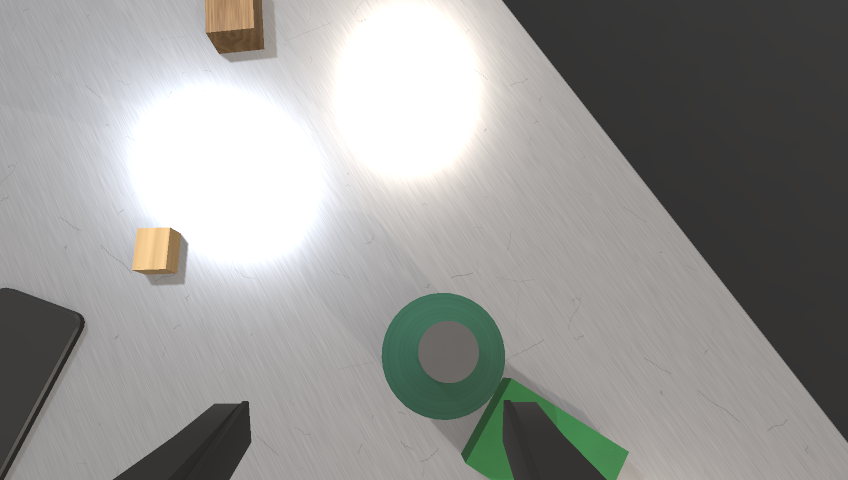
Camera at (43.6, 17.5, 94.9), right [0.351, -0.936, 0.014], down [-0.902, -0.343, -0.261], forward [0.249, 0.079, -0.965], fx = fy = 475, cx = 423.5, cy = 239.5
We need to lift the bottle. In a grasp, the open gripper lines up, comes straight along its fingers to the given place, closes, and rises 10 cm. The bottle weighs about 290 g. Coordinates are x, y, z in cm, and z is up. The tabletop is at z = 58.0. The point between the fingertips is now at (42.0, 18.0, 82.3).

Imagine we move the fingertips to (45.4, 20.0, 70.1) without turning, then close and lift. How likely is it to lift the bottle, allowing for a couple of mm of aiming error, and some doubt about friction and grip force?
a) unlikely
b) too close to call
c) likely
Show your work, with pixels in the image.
Open fingertips: (324, 317) and (445, 316)
Their height above the table: 12.1 cm
Way in: a finger hits the bottle at (450, 349).
Answer: a
